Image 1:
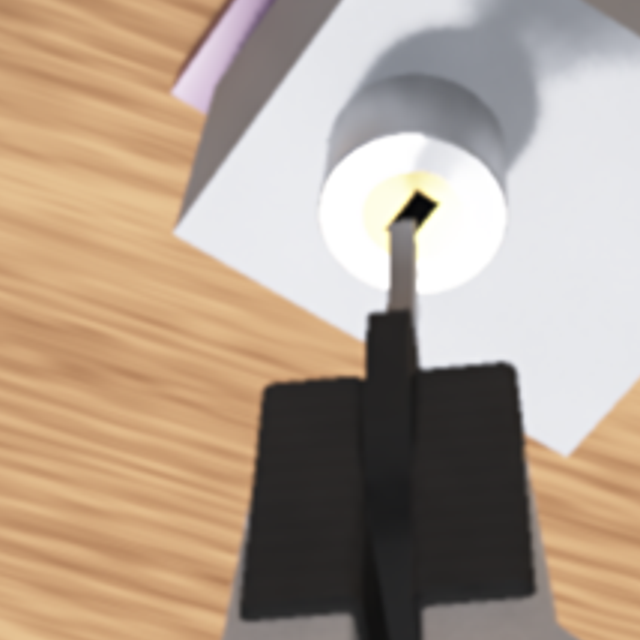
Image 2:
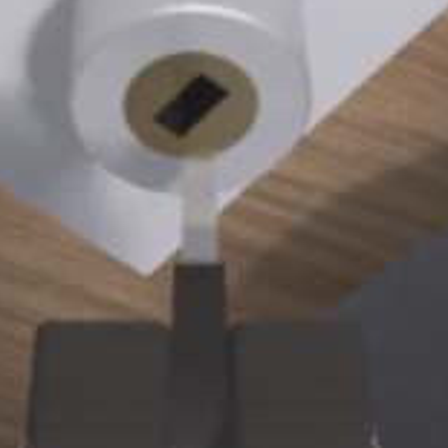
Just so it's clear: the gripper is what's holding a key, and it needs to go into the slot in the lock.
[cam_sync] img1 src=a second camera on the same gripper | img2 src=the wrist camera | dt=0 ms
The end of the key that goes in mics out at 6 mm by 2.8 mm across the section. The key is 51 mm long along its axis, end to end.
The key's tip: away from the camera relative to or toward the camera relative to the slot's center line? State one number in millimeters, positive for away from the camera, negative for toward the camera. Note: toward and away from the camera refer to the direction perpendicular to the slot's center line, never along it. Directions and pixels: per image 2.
1.8
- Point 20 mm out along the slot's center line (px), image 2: (197, 259)
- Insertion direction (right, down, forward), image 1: [0.04, -0.44, 0.90]
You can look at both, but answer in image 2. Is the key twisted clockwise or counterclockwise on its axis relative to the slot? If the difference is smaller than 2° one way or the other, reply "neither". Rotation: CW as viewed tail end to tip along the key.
Counterclockwise
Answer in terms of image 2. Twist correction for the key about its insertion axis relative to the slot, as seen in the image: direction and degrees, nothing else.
clockwise 40.6°
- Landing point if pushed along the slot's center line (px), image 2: (197, 121)
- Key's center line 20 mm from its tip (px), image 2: (199, 308)
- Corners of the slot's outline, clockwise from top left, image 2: (150, 118), (200, 71), (231, 92), (181, 138)
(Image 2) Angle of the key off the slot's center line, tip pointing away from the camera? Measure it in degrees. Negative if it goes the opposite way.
3.3
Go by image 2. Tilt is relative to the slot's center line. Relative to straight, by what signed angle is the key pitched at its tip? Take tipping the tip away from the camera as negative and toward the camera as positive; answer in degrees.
-3.3°
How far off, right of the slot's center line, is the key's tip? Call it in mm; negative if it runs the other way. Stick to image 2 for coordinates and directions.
0.5
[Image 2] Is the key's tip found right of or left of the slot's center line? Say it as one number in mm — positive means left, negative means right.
-0.5
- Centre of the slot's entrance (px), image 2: (190, 105)
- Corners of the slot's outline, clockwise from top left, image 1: (416, 187), (442, 203), (408, 244), (382, 229)
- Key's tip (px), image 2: (199, 157)
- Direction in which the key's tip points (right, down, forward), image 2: [0.00, -0.49, 0.87]
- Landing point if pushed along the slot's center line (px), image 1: (405, 203)
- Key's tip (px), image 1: (403, 228)
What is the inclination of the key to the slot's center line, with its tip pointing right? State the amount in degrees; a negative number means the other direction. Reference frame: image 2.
1.6
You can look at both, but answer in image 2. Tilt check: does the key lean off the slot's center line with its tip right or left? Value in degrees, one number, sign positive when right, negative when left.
1.6
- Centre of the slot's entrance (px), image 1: (412, 216)
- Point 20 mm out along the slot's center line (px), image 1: (406, 322)
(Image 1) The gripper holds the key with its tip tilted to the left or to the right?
The tip is tilted to the left.
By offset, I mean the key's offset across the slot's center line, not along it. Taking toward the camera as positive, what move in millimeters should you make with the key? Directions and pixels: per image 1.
-1.6 mm
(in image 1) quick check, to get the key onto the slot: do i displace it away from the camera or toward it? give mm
away from the camera, 1.6 mm
